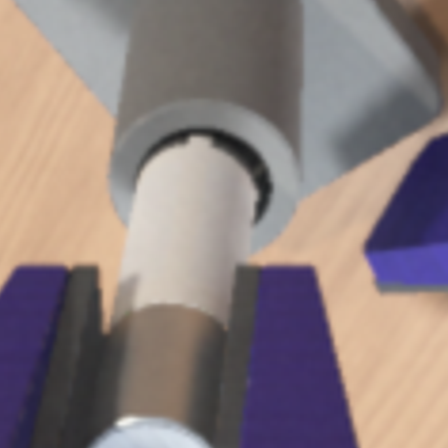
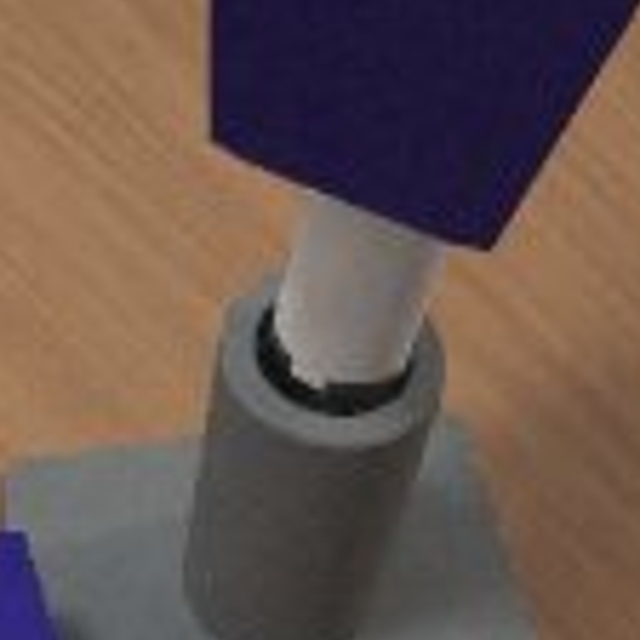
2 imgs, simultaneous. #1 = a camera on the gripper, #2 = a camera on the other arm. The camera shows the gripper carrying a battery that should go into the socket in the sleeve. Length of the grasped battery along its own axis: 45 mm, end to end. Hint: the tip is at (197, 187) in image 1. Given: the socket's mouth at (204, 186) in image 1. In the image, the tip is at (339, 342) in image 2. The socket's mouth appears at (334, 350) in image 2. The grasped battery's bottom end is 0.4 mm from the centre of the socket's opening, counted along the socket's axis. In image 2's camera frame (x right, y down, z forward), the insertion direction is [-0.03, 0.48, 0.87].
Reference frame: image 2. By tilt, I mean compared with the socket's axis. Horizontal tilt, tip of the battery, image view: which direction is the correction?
Right

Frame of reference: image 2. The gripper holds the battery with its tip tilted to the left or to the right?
The tip is tilted to the left.

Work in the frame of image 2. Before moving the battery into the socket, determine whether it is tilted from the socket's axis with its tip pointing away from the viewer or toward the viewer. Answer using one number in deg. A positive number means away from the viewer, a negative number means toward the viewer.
-1

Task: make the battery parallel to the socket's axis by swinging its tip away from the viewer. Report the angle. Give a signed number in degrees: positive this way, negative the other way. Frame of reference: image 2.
1

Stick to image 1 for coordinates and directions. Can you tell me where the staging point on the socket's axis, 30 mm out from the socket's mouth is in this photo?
(186, 387)

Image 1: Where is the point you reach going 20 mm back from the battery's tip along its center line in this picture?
(179, 305)

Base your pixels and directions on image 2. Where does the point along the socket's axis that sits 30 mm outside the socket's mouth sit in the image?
(399, 66)

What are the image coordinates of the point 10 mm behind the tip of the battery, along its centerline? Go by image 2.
(367, 257)

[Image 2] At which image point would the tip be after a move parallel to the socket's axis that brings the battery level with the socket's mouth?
(338, 345)

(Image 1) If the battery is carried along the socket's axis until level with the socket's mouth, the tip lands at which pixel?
(197, 185)
